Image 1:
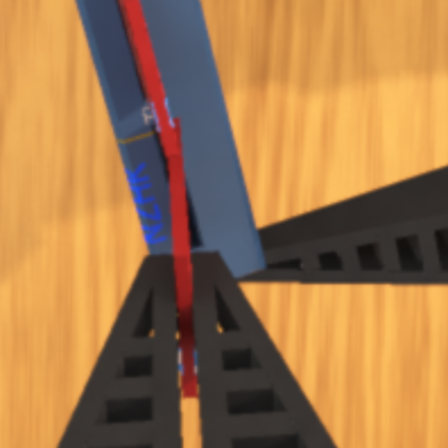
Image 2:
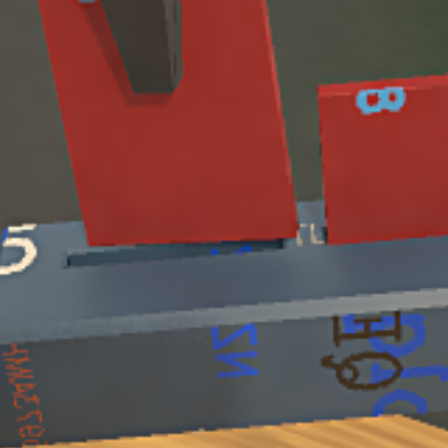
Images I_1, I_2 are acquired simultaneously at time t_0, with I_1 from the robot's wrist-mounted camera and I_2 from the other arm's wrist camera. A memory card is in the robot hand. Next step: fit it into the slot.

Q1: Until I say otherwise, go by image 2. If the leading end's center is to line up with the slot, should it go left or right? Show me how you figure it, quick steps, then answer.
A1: Leading end at (193, 238), slot at (174, 249)
Gap along the axis ≈ 1.2 mm
Pushed straight in, it lands at (194, 247)
Its miss has a component of 19.9 px right
Scale that way ≈ 8.95 px/mm
Offset = 19.9 / 8.95 = 2.2 mm
So: Left
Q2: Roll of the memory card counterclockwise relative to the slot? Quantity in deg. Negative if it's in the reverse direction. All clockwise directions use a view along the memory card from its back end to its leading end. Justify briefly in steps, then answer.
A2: Across its leading end, its midline runs from (91, 242) to (298, 234)
Matched to the slot, that would run from (87, 253) to (299, 223)
So it's rolled about 10° clockwise
So: -10
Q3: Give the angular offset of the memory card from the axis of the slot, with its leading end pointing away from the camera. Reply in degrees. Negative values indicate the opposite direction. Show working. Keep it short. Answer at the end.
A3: Leading end at (193, 238)
10 mm back along its center line: (178, 158)
If it were straight, that would be at (183, 164)
The difference has a component of 8.4 px farther from the camera
At about 5.39 px/mm, that's 8.4 / 5.39 = 1.6 mm
Its back end leans asin(1.6 / 10) = 9° that way, so its leading end points closer to the camera
So: -9
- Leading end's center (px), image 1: (176, 181)
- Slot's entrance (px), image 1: (178, 188)
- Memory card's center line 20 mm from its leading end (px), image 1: (182, 266)
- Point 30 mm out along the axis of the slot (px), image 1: (217, 305)
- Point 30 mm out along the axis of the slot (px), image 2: (142, 14)
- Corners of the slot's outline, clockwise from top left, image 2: (67, 251), (281, 232), (282, 246), (65, 265)
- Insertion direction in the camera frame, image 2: [0.08, 0.91, 0.41]
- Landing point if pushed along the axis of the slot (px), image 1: (175, 177)
